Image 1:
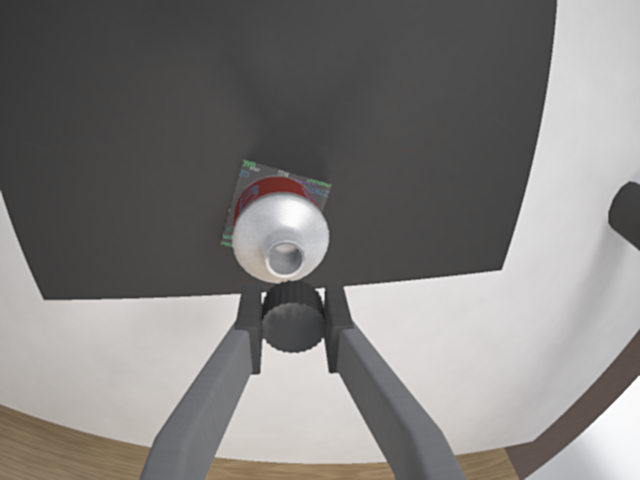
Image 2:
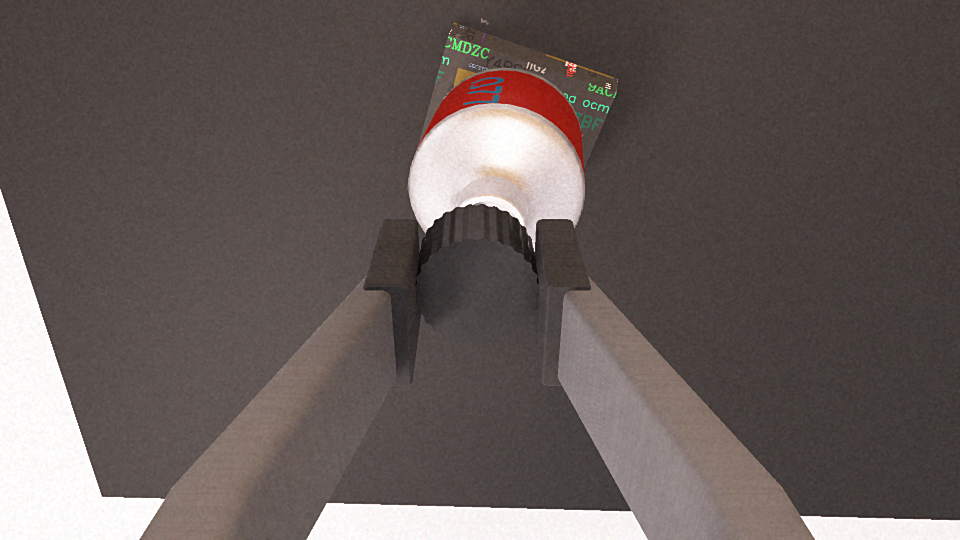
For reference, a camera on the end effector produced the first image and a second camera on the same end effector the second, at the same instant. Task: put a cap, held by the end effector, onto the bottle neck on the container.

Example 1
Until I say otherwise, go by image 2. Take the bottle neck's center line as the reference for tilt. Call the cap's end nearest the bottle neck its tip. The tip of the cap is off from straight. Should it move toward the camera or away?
toward
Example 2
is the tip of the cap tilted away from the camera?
yes
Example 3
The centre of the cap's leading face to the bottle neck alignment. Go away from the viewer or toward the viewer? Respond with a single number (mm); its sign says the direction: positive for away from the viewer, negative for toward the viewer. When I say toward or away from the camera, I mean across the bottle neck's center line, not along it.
+8.6
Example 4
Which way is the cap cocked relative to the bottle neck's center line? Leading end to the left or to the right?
Left
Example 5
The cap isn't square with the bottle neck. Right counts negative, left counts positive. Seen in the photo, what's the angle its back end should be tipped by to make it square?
6°
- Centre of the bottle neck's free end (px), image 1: (285, 260)
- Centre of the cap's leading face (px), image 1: (292, 305)
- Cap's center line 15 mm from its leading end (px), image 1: (293, 324)
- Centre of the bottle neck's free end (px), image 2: (488, 229)
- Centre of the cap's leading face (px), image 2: (477, 255)
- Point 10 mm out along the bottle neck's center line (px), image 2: (485, 245)
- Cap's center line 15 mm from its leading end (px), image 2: (477, 286)
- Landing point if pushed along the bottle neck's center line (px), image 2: (488, 203)
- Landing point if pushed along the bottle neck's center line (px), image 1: (285, 274)
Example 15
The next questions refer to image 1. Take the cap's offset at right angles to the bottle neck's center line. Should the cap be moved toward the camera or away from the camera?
toward the camera
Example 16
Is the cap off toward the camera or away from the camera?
away from the camera
